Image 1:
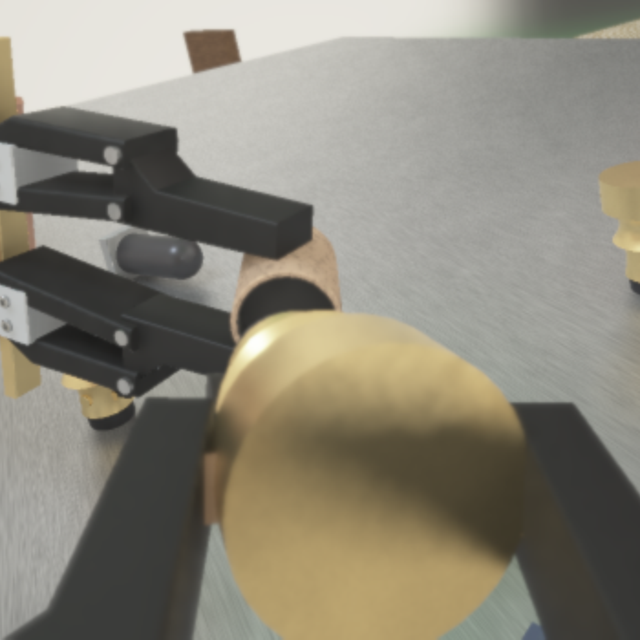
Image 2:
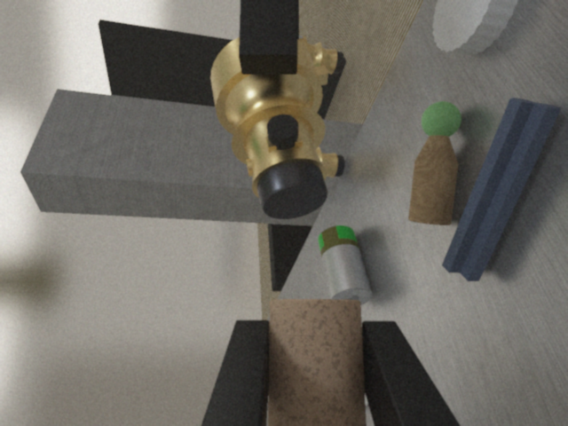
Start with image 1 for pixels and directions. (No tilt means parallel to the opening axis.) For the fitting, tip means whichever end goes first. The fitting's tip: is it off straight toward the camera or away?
Away, by 13°.
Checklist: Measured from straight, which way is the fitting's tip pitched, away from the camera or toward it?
The tip is pitched 13° away from the camera.
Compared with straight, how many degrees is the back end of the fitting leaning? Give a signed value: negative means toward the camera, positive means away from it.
-13°
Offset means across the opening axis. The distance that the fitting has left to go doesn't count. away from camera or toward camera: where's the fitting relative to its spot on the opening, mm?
toward camera, 6 mm
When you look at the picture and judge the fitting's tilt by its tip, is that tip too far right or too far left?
The tip is too far left.
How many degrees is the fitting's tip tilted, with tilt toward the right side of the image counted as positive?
-13°
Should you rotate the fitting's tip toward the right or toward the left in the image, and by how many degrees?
Toward the right, 13°
